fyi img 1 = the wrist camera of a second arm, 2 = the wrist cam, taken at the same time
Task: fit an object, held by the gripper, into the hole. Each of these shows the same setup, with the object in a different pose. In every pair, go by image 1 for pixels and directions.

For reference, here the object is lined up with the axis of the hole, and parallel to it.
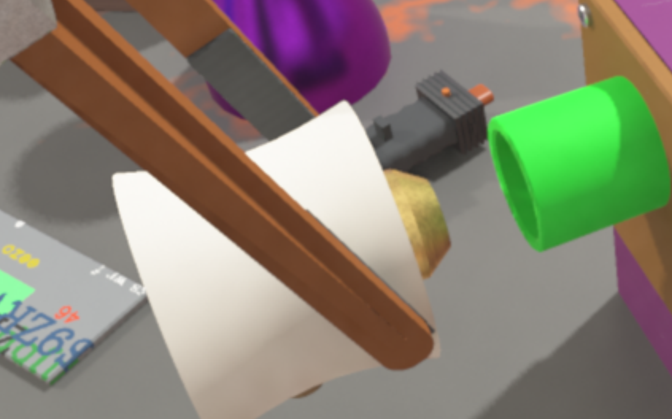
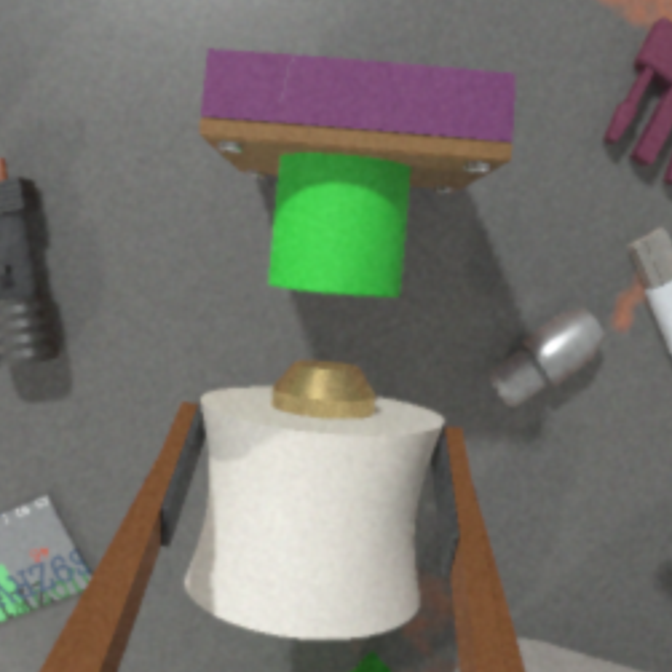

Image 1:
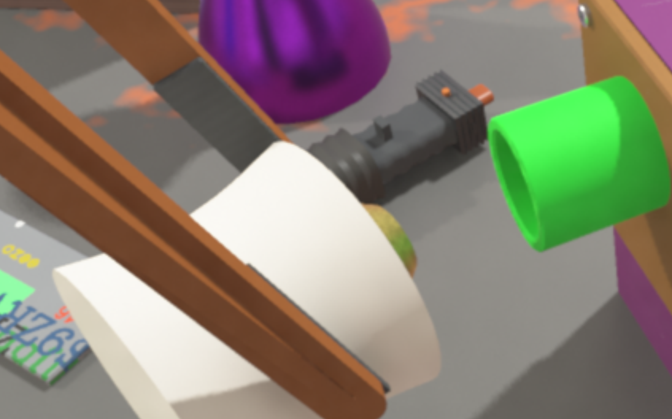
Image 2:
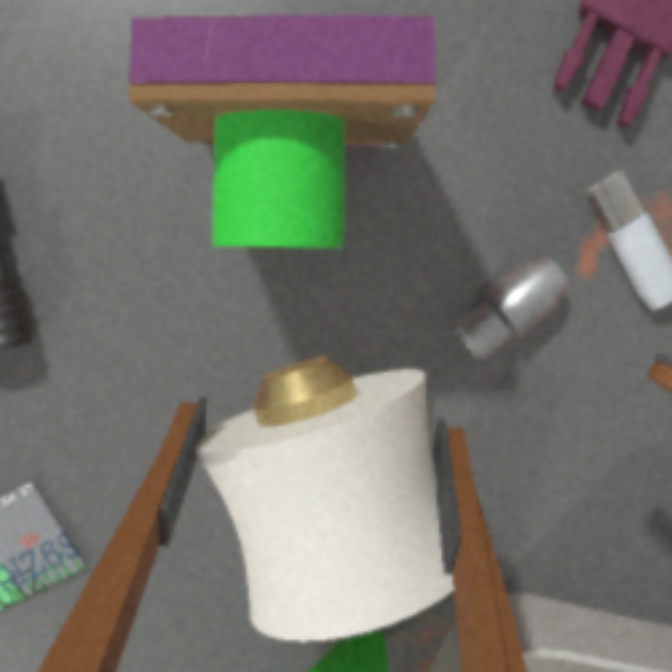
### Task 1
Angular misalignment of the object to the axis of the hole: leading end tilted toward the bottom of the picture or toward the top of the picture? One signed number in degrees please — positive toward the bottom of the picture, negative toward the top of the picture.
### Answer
-13

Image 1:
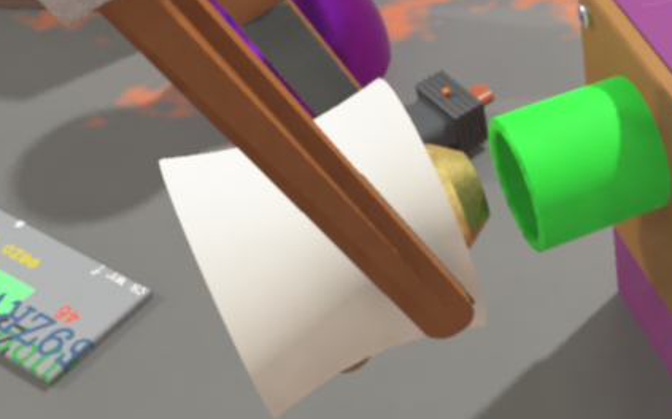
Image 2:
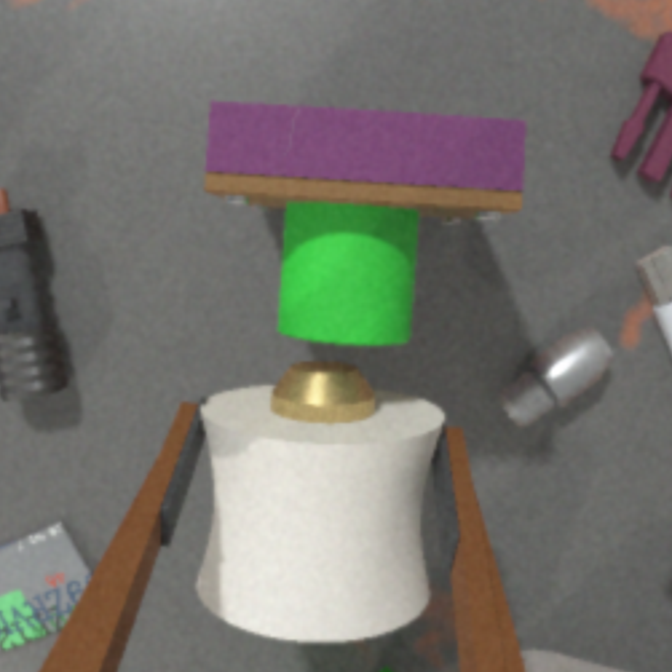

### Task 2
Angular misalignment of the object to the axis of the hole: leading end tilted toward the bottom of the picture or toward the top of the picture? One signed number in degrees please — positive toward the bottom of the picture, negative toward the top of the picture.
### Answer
-3

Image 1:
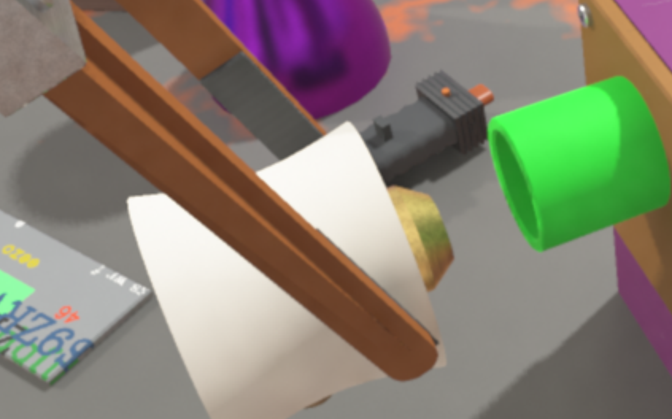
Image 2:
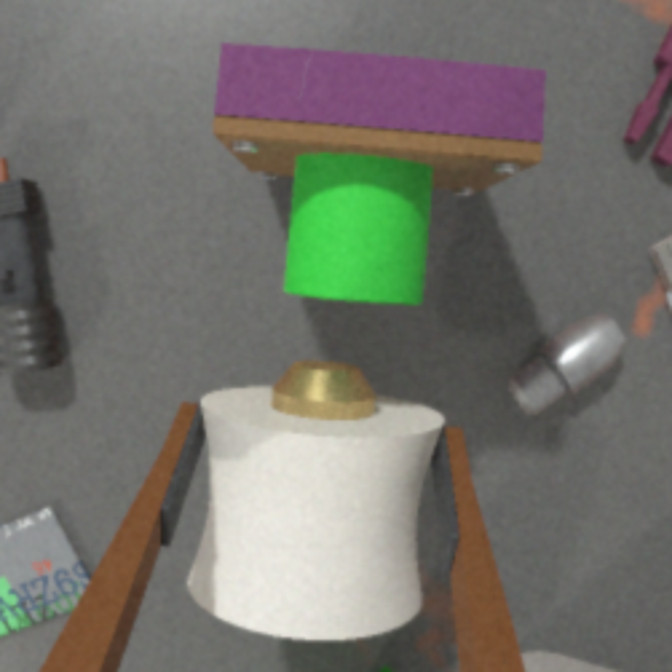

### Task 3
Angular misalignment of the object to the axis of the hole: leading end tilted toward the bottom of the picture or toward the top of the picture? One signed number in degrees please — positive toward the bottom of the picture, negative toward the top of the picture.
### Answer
-1

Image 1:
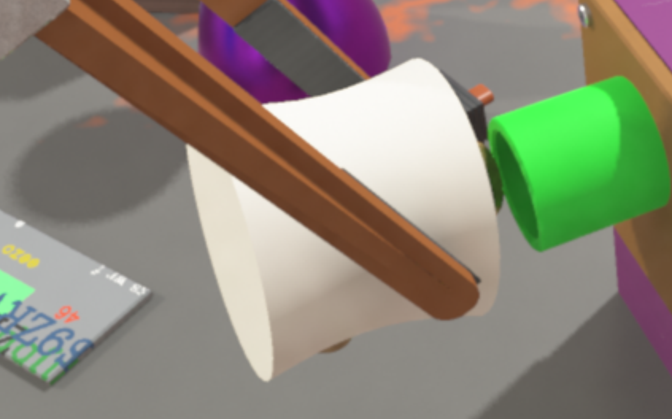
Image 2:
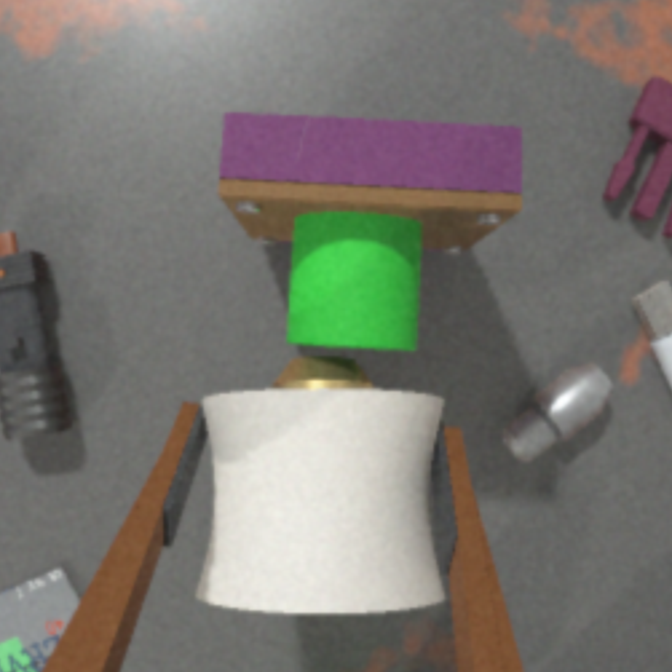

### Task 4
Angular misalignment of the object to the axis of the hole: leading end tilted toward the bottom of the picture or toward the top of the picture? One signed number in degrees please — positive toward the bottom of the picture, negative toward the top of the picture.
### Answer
+5

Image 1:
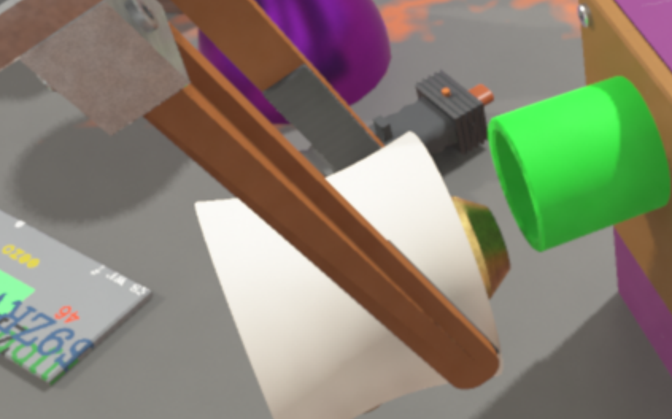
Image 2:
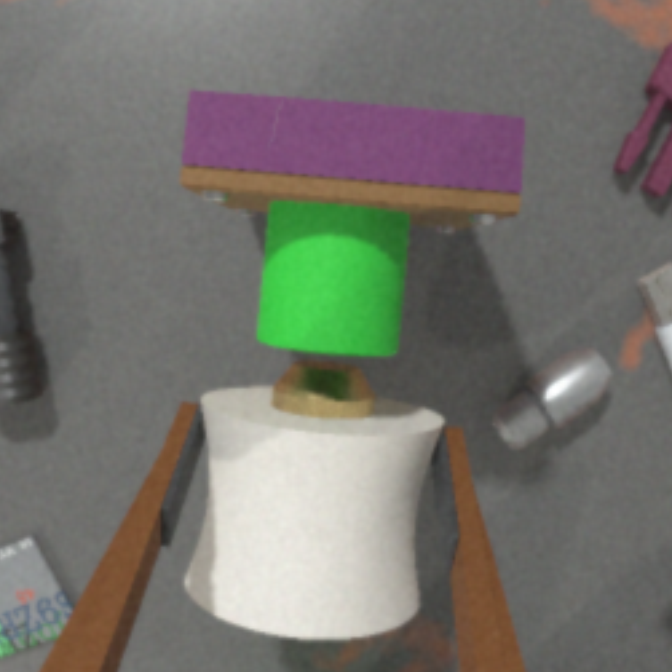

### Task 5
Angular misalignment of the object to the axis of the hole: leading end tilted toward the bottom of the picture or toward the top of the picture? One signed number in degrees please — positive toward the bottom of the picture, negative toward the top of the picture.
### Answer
0
